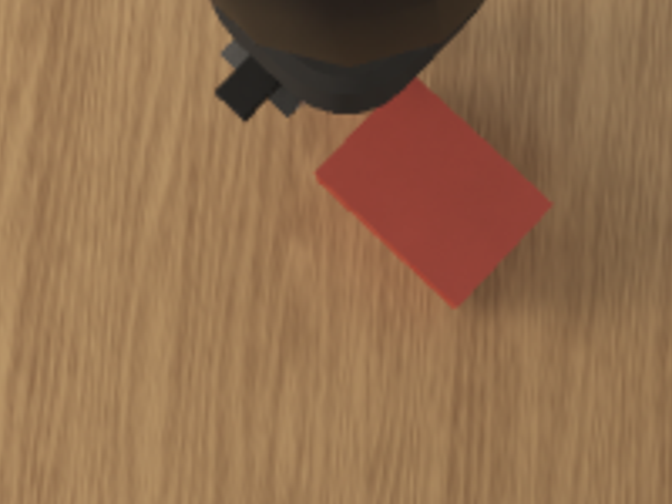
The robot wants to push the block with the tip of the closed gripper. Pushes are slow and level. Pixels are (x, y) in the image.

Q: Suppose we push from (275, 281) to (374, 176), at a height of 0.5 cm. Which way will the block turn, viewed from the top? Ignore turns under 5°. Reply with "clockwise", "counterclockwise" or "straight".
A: clockwise
